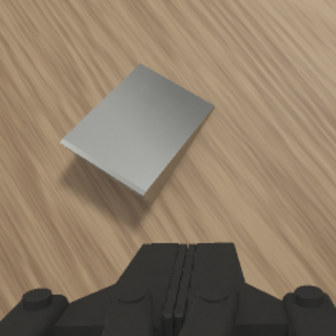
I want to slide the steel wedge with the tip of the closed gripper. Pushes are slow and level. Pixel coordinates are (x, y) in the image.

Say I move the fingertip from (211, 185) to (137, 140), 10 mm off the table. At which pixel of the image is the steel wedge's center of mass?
(134, 139)

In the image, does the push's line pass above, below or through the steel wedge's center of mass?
Through it

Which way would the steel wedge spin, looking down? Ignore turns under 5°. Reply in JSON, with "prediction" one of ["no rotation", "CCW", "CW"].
{"prediction": "no rotation"}
